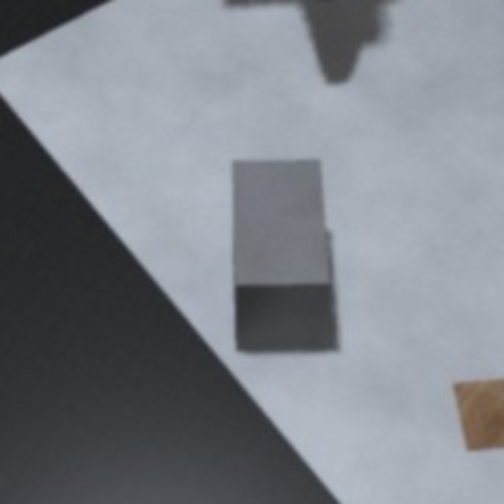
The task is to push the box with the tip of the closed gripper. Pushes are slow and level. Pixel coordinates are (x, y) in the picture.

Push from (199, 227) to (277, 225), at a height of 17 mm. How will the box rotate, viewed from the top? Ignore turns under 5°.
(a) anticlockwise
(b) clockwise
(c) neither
b
